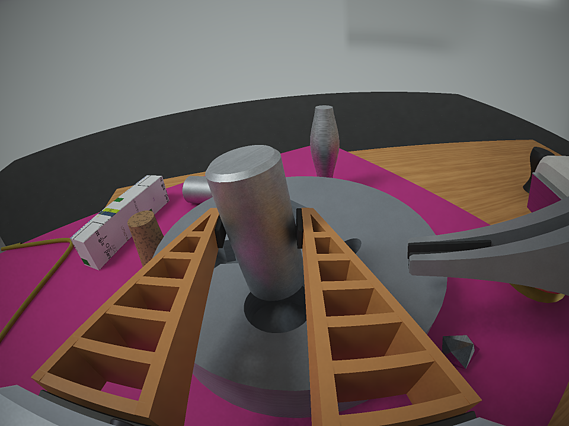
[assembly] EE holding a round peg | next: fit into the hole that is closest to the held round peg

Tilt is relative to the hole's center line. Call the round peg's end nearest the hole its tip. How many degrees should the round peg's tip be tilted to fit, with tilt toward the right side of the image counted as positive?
-7.0°
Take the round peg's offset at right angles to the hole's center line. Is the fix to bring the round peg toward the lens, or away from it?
Toward the lens, 13 mm.
